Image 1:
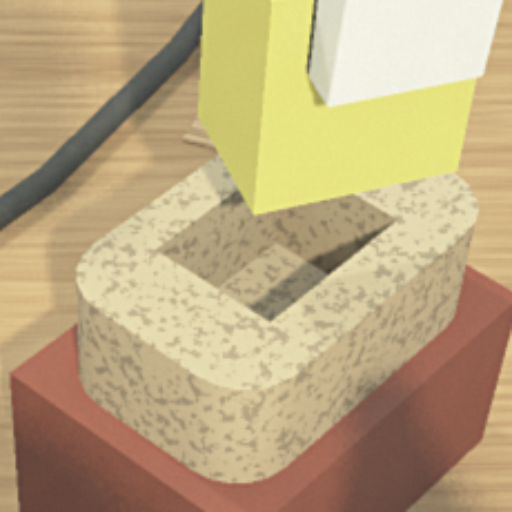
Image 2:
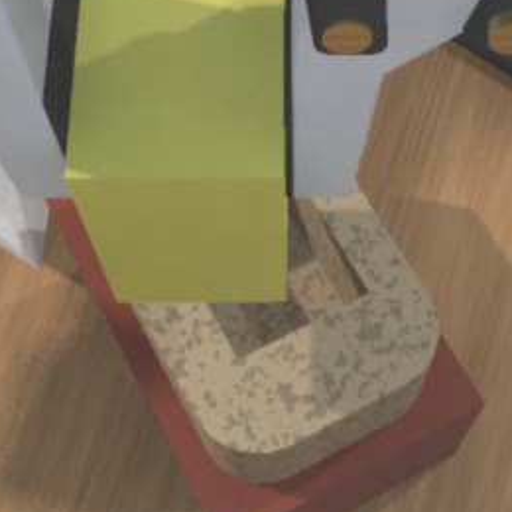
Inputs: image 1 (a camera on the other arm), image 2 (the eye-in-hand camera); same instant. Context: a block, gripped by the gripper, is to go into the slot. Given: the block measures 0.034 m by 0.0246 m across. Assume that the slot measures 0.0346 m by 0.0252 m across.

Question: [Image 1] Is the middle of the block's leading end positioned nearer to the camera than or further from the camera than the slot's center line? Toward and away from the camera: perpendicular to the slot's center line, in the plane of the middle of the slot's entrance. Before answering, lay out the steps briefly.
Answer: Image 1: lower end at [325, 143], slot at [278, 234]
Image 2: lower end at [205, 197], slot at [256, 243]
Let g be the gap along the axis, d the offset away from image 1's camera, and s the offset to the right in image 1
s ≈ 6.0 mm
In image 1 it looks 14.7 mm out along the axis: 0.75 g + 0.66 d - 0.01 s = 14.7
In image 2 it looks -7.1 mm across the axis (right is positive): 0.85 d - 0.52 s = -7.1
Solving: g = 23.8 mm, d = -4.7 mm
Answer: Nearer
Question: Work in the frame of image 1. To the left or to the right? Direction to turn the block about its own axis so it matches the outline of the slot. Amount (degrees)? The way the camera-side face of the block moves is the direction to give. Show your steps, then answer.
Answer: Across its lower end, its midline runs from [224, 164] to [423, 123]
Matched to the slot, that would run from [256, 195] to [391, 95]
So it's rolled about 29° to the left
Answer: 29° right
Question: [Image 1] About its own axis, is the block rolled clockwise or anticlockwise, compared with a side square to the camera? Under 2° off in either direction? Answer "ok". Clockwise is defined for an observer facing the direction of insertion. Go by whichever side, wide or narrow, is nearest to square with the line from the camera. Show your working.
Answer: Across its lower end, its midline runs from [224, 164] to [423, 123]
Square to the camera, that would run from [218, 131] to [433, 156]
So it's rolled about 27° anticlockwise
Answer: Anticlockwise
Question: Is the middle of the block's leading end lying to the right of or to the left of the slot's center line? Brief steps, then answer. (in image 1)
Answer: Lower end at [325, 143], slot at [278, 234]
Gap along the axis ≈ 23.6 mm
Pushed straight in, it lands at [311, 256]
Its miss has a component of 35.4 px to the right
Scale that way ≈ 5.9 px/mm
Offset = 35.4 / 5.9 = 6.0 mm
Answer: Right
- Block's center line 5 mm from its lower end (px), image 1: [329, 117]
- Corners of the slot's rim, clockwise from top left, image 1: [155, 249], [285, 154], [398, 219], [270, 322]
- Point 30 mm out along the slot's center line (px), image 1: [293, 88]
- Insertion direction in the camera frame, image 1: [-0.03, 0.61, 0.79]
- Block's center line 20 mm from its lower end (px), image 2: [193, 126]
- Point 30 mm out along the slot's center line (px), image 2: [249, 156]
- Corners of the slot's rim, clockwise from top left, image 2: [147, 196], [273, 136], [369, 292], [238, 360]
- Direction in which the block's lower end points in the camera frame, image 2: [0.00, 0.36, 0.93]
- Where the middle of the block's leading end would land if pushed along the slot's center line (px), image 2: [216, 261]
